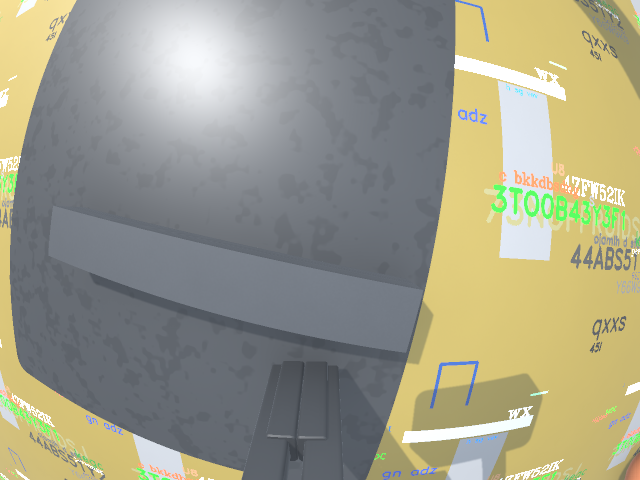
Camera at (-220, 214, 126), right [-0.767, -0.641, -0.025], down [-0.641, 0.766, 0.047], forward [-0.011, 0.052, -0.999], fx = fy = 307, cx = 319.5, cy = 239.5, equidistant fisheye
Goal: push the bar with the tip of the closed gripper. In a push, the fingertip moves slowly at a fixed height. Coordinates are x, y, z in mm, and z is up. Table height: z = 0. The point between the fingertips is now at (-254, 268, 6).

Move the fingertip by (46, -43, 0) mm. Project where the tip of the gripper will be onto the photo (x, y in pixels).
(284, 225)

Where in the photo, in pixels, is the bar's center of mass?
(203, 269)

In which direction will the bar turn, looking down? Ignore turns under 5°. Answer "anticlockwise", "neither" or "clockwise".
anticlockwise

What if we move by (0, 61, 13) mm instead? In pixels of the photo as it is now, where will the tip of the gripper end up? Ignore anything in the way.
(222, 462)

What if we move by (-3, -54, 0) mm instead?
(396, 283)
